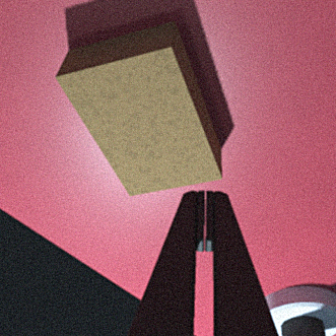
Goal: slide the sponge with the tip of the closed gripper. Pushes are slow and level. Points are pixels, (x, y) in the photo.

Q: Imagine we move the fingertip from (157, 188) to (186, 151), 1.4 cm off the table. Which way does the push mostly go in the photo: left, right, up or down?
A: up

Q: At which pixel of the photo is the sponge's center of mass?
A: (149, 118)

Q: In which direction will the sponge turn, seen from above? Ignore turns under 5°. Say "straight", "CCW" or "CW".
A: CCW
